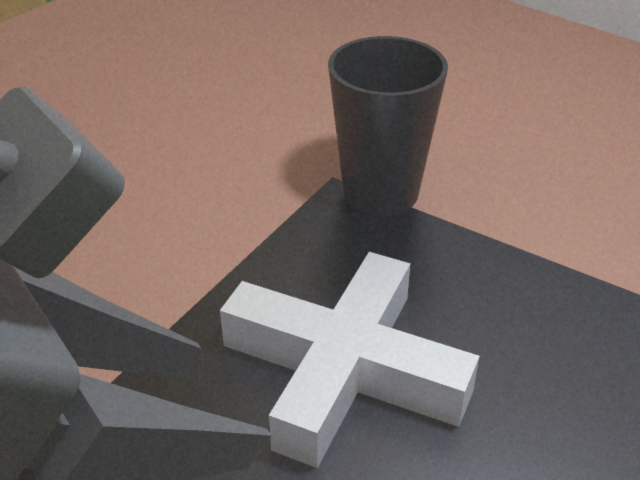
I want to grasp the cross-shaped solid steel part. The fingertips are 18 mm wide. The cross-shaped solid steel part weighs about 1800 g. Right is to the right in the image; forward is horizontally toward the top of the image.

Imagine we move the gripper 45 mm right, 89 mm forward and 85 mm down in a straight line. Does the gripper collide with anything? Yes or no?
Yes
